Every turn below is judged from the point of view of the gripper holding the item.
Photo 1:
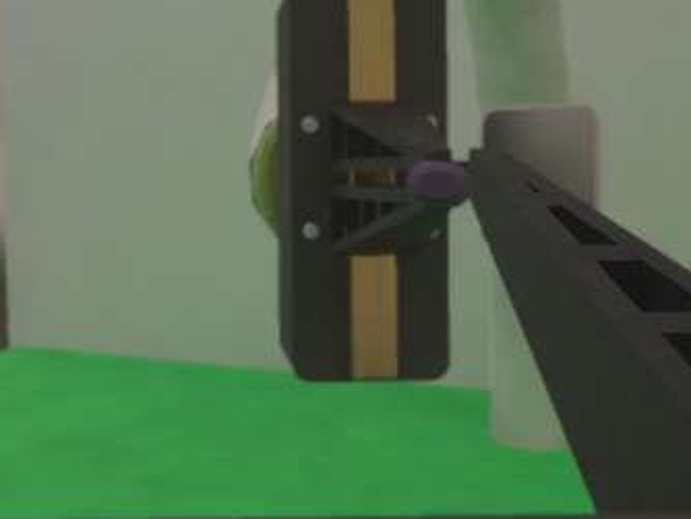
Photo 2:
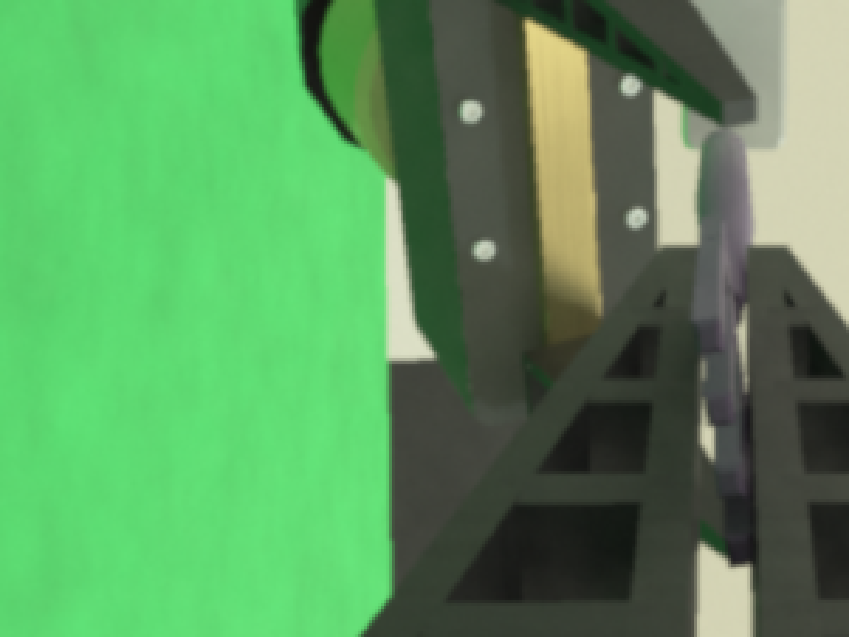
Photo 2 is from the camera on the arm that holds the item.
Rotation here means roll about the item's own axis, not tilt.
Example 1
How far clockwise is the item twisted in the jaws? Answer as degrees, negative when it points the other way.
-8
